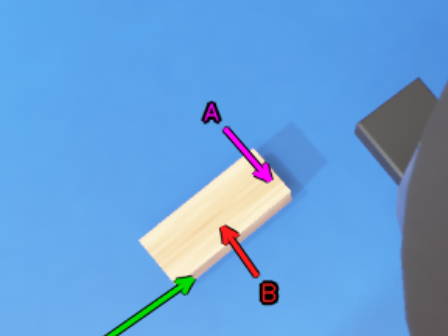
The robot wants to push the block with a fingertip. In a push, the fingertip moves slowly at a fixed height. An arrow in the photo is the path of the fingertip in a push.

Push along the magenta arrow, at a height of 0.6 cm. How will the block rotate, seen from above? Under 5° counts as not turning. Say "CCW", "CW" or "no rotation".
CW
